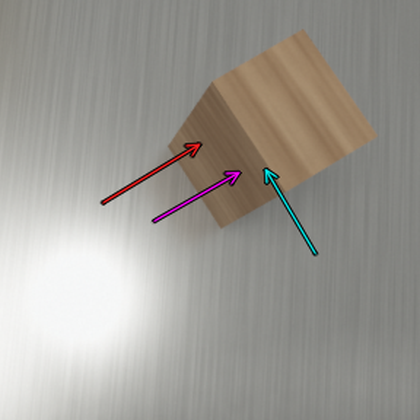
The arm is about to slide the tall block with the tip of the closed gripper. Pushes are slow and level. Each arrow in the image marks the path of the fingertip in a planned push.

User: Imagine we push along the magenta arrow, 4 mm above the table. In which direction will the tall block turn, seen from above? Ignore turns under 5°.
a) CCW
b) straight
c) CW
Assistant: a
